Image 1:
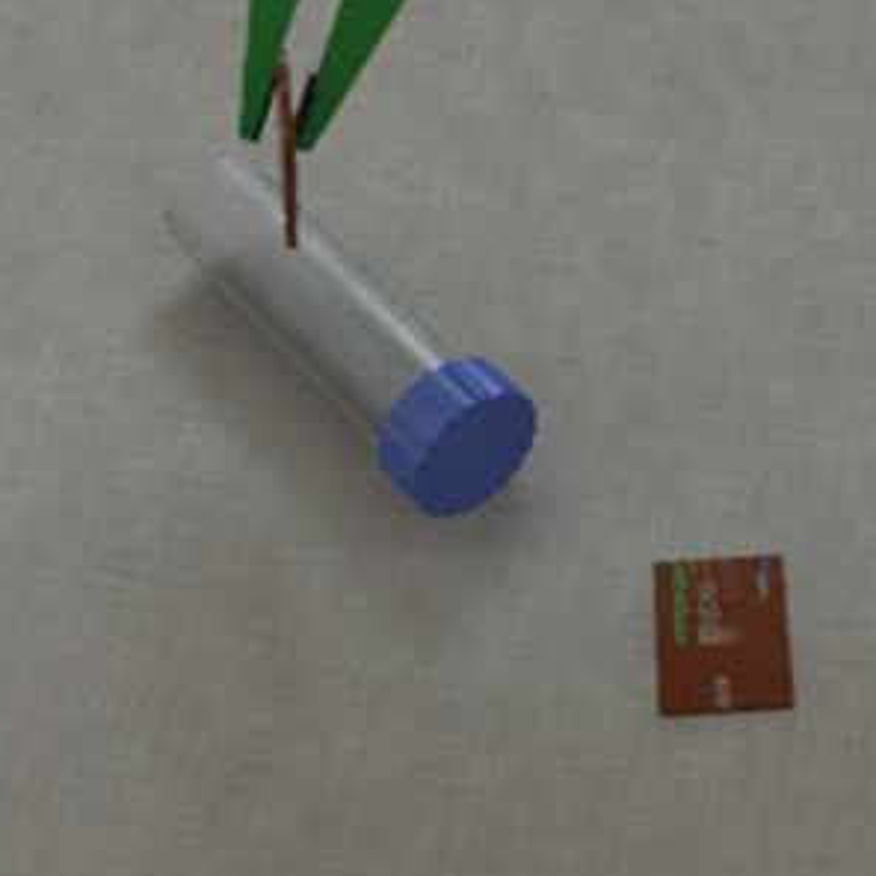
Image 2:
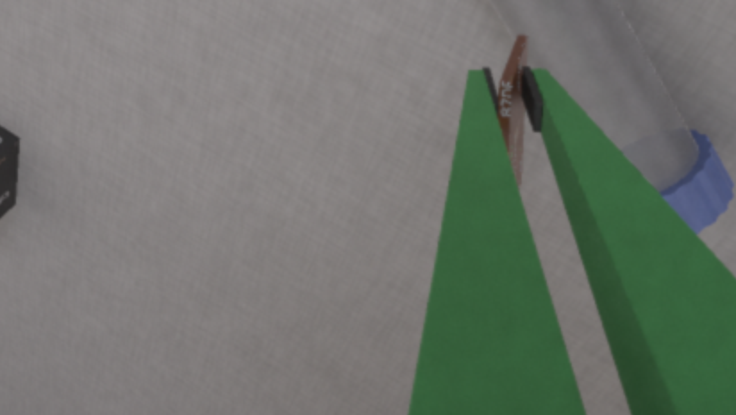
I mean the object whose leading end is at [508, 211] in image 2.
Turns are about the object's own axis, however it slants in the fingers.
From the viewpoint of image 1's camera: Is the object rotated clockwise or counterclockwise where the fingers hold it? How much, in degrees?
Counterclockwise, 16°

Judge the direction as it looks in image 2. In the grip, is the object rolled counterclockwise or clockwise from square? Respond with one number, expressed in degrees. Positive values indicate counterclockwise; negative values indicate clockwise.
-16

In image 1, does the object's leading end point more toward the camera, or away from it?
Toward

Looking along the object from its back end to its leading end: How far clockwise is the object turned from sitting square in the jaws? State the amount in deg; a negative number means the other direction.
16

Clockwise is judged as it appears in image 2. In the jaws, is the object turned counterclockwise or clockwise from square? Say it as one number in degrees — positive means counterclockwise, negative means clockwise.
-16
